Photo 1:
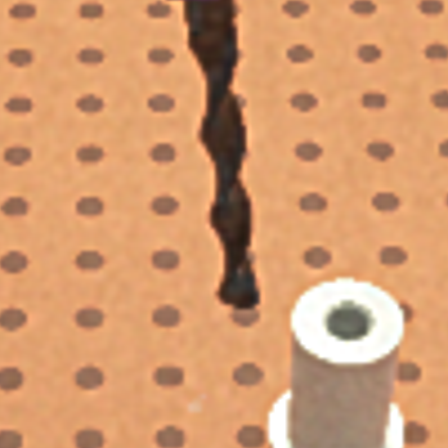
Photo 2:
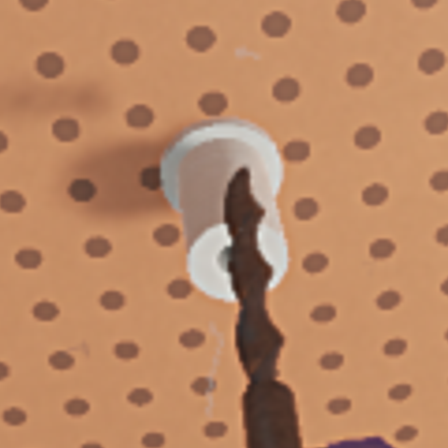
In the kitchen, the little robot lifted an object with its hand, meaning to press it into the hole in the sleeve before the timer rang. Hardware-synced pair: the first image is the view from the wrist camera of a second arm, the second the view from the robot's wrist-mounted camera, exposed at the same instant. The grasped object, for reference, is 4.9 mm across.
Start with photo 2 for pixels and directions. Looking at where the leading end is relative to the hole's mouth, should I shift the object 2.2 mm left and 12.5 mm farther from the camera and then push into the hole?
Not yet. Swing the object's back end 3° right and 5° farther from the camera, pivoting on its leading end. Then make that move, and push it straight in.
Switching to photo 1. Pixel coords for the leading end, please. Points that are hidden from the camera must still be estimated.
[238, 300]
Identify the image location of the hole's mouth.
[348, 321]
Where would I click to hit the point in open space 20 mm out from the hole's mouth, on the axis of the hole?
[362, 191]
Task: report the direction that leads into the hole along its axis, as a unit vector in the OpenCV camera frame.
[-0.02, 0.54, 0.84]
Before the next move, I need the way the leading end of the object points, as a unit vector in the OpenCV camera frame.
[0.07, 0.50, 0.86]
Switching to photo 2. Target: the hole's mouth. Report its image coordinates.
[238, 261]
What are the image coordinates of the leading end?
[241, 183]
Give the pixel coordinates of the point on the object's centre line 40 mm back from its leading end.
[267, 393]
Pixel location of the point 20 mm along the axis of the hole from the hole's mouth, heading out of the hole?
[259, 367]
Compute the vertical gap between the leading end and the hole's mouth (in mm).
1.3 mm
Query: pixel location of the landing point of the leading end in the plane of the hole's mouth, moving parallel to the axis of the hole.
[240, 177]
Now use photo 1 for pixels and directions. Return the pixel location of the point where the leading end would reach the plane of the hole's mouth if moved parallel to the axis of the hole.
[238, 308]
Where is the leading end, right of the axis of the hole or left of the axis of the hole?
left
